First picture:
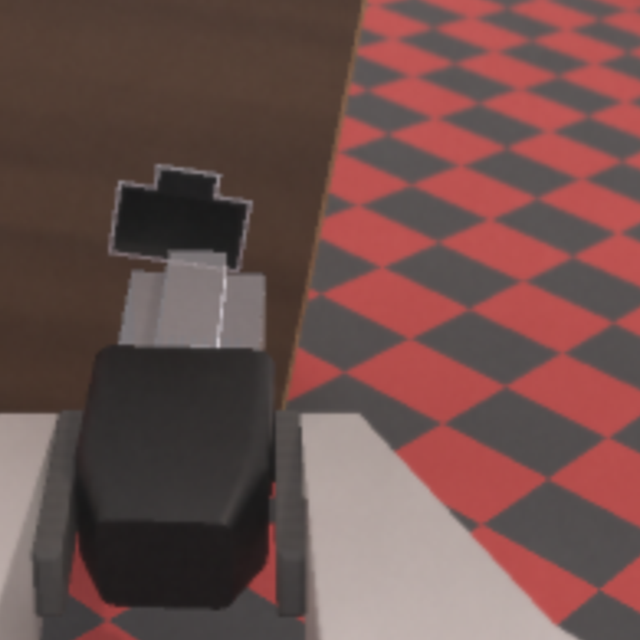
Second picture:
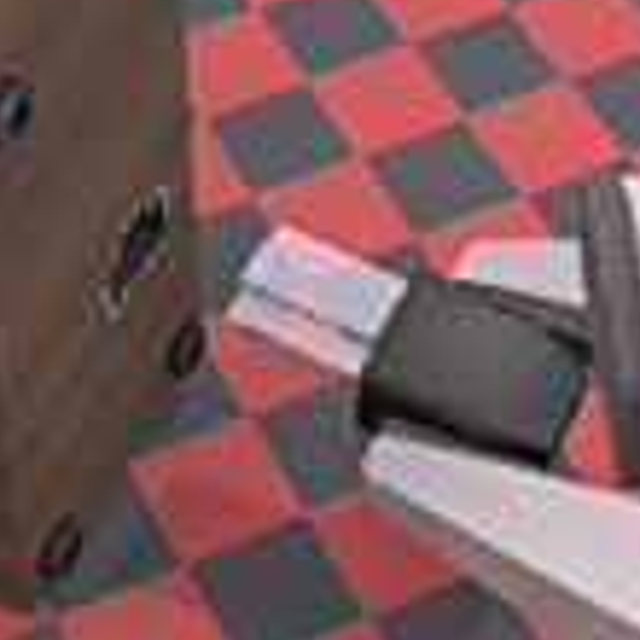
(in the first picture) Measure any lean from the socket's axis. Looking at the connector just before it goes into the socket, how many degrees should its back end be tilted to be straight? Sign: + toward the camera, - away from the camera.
+6°

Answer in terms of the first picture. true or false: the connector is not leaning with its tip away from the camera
true

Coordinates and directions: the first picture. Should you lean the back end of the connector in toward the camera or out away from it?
toward

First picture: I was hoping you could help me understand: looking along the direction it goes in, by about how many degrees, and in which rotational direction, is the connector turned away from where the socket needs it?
9° counterclockwise

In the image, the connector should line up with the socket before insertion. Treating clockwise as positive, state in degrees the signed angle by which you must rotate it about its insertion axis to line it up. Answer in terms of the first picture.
+9°

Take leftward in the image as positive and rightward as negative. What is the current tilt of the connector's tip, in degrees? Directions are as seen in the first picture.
-2°

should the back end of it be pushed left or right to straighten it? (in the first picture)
right

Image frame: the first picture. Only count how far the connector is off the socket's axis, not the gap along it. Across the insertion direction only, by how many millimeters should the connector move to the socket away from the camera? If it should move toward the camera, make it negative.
-1.9 mm

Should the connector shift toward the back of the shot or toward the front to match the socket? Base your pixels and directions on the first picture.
Toward the front

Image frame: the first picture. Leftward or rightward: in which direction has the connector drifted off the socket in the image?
Rightward

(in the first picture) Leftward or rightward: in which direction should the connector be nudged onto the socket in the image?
Leftward
